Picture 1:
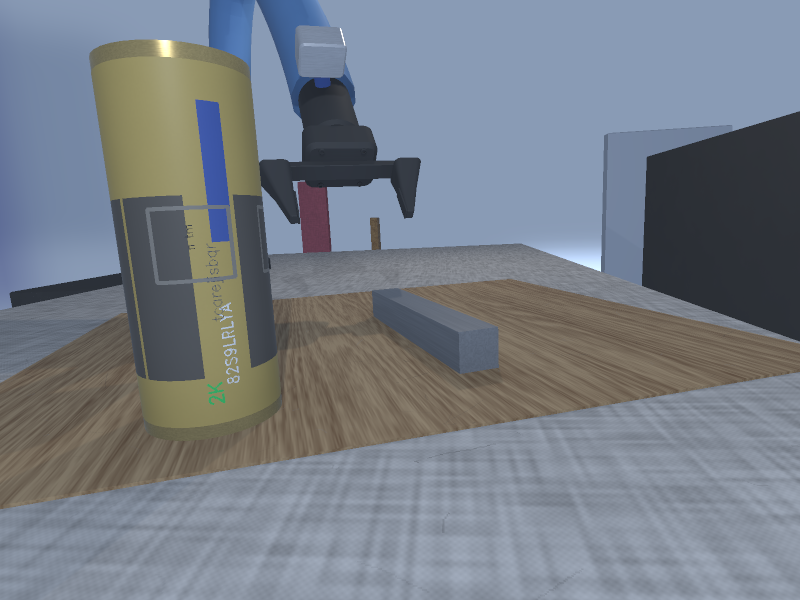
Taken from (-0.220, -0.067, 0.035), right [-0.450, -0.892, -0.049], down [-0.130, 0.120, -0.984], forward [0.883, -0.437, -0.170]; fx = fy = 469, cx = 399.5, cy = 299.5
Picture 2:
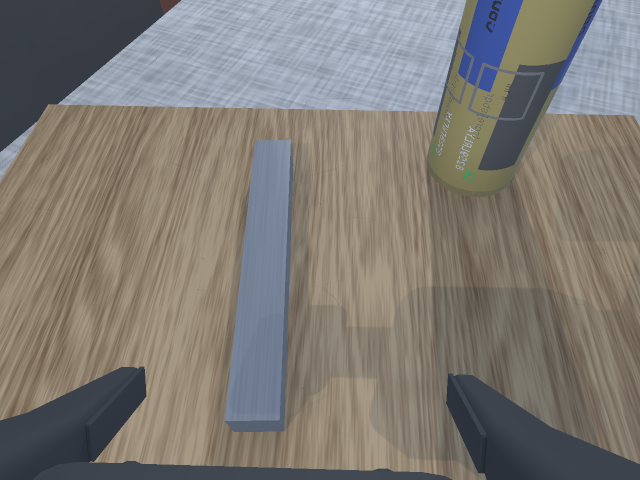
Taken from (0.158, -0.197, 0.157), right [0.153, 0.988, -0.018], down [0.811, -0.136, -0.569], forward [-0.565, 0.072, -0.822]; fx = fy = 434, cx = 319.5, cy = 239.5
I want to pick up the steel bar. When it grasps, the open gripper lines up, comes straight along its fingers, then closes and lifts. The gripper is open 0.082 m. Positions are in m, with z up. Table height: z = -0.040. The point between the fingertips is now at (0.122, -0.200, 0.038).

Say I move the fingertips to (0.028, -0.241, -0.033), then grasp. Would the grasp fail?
Yes

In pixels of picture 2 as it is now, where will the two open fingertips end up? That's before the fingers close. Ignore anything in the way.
(127, 256) and (283, 258)

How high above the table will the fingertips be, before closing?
0.007 m

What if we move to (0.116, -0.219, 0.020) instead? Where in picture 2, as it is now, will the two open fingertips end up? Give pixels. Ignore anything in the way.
(106, 387) and (368, 393)

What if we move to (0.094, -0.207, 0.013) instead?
(156, 328) and (386, 332)

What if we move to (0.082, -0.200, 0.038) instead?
(155, 260) and (407, 264)
